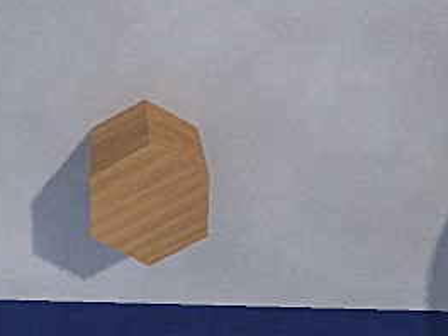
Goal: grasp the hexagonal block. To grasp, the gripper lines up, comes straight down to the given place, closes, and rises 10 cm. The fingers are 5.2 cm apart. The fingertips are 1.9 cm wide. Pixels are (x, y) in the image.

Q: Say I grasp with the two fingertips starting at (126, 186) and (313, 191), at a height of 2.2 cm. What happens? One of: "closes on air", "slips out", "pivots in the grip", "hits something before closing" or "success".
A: hits something before closing
